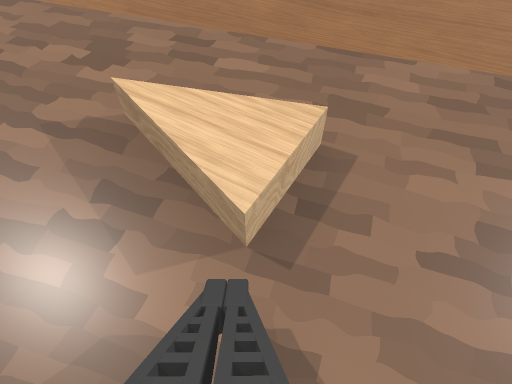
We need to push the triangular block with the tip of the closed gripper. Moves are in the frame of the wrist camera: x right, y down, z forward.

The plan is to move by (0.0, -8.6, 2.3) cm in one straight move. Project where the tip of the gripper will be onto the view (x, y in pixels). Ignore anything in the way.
(233, 66)

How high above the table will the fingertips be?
5.3 cm

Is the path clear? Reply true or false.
true

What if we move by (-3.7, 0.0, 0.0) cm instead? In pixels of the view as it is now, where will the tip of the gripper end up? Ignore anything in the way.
(118, 291)
